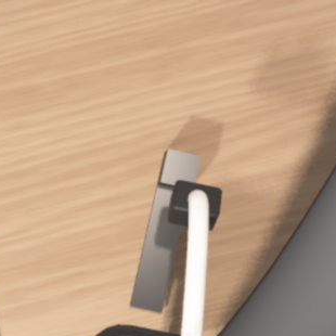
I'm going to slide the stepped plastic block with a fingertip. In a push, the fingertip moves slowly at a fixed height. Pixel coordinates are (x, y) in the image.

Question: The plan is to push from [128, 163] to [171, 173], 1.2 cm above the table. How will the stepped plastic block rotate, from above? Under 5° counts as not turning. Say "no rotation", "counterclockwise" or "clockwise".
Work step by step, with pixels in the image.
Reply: In the image, it goes mostly right.
The center of mass is at [168, 210].
The push's line passes above the center of mass.
Pushing right, above the center of mass, turns it clockwise.
Answer: clockwise
